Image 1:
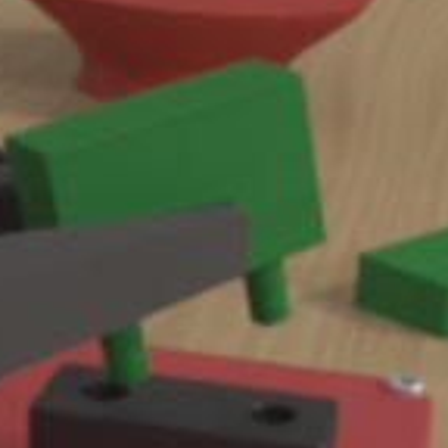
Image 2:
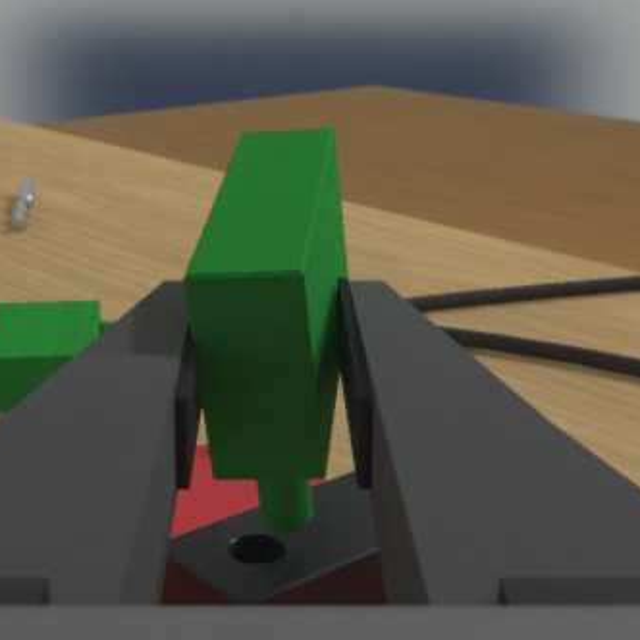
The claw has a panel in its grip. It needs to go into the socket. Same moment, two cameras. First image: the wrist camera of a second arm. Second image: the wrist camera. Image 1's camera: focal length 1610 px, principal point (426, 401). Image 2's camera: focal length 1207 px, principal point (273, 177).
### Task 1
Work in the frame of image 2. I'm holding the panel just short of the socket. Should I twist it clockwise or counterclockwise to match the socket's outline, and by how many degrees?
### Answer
Clockwise, 44 degrees.
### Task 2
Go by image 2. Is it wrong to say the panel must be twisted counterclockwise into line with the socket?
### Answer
Yes
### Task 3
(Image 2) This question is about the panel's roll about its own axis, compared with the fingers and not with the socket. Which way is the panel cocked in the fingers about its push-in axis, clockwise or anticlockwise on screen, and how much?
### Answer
clockwise, 7°
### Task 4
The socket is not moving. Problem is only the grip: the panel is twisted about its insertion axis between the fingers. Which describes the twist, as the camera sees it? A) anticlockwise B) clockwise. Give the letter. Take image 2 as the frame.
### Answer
B
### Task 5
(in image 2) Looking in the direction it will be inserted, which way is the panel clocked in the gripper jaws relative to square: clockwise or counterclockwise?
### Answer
Clockwise
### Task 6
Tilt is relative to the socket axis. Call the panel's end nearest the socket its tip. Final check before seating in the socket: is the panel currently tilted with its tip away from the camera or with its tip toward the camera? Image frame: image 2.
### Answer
It is tilted with its tip 12° away from the camera.
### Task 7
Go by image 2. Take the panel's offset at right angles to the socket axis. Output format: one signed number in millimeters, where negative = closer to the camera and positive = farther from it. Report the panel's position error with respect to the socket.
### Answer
5.4
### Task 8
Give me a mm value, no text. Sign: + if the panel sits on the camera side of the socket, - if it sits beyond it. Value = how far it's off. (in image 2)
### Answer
-5.4
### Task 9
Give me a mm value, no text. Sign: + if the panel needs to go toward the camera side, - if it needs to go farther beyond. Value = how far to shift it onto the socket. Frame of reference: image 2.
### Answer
5.4
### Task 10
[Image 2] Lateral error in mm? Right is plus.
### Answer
-4.5 mm
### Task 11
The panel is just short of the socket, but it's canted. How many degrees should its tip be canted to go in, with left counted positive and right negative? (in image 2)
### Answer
+5°
